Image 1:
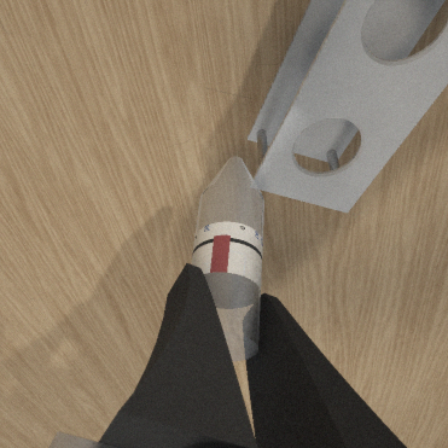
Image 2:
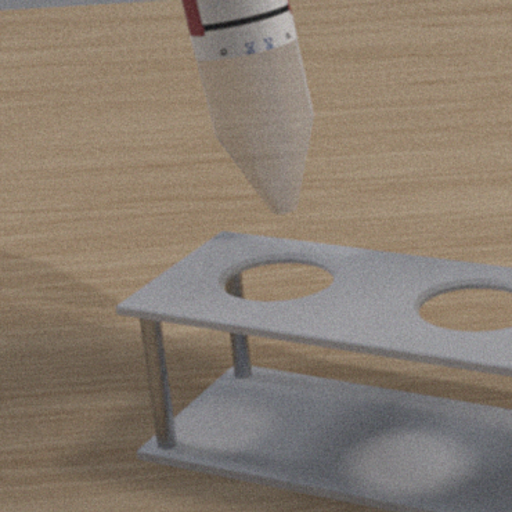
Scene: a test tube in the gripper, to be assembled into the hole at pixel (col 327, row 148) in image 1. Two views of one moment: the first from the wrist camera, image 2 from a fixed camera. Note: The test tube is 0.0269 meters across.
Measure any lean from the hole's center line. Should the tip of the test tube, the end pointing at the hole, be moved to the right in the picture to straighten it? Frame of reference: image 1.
No

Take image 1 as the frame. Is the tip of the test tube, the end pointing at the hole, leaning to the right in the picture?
Yes

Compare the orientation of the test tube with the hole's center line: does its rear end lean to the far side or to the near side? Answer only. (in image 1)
far side

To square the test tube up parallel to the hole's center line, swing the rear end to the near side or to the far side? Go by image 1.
near side

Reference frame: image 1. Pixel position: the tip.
(235, 162)

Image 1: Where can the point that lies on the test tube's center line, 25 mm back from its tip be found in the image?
(231, 204)

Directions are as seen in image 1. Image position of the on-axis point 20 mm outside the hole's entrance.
(334, 177)

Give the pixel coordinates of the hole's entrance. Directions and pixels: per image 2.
(278, 276)

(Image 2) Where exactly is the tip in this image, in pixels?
(284, 210)

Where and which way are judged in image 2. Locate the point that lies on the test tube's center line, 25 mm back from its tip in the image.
(263, 121)

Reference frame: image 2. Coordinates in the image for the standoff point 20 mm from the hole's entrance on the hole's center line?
(271, 200)

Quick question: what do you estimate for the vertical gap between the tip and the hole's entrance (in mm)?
3

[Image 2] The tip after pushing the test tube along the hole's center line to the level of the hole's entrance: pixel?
(285, 219)

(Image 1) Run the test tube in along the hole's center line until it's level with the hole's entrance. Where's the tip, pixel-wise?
(235, 158)

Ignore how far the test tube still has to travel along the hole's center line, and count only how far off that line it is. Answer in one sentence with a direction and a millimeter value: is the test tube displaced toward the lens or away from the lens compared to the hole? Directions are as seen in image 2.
It is displaced 39 mm away from the lens.

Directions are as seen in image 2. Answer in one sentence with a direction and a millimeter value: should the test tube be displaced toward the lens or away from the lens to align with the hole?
It should be displaced 39 mm toward the lens.

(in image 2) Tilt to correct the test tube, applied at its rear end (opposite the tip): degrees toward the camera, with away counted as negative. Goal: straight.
5.4°
